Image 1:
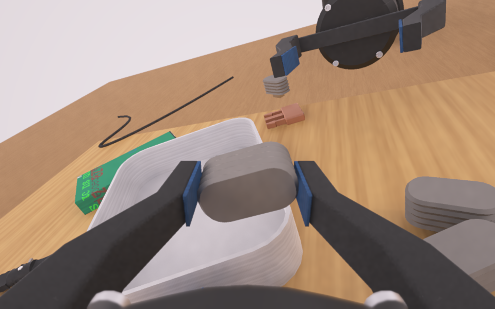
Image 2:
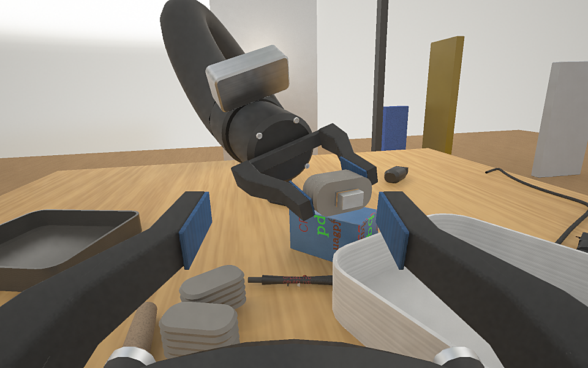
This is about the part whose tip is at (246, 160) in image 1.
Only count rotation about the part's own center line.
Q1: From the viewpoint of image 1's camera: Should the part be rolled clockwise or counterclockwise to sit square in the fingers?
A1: clockwise

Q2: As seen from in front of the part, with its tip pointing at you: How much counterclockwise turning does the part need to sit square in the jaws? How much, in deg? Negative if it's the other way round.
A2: 17

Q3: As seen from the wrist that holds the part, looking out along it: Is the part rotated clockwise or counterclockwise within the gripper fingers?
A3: counterclockwise

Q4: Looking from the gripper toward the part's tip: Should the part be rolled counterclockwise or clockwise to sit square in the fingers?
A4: clockwise
